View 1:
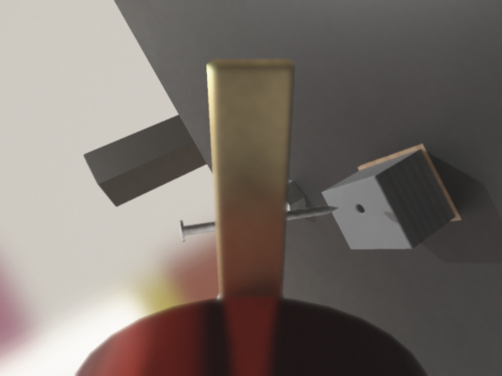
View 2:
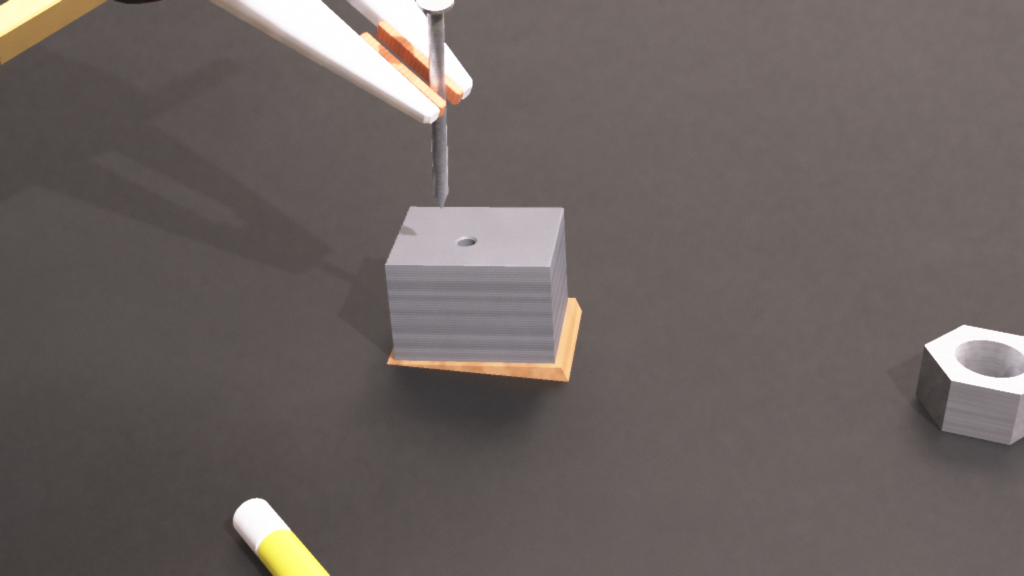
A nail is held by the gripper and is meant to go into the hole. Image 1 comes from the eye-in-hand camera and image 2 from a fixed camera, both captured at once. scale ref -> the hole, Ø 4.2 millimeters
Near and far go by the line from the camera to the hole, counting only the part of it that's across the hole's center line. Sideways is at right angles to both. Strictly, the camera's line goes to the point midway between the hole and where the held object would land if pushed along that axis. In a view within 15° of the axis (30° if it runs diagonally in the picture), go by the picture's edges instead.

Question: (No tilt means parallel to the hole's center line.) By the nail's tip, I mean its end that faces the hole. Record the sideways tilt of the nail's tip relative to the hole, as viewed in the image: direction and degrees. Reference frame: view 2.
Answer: Left, 2°
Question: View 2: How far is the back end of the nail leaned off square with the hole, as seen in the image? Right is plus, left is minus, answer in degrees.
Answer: 2°
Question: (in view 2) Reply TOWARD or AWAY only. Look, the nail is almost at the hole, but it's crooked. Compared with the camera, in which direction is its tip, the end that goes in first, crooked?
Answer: AWAY
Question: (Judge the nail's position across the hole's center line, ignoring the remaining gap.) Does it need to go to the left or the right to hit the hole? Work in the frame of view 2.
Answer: right
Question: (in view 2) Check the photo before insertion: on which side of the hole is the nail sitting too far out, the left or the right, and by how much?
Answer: The left, 5.0 mm
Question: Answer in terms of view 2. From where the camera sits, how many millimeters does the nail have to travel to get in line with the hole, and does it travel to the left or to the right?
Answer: 5.0 mm, to the right
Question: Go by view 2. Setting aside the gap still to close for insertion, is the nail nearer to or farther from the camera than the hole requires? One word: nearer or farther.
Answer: nearer
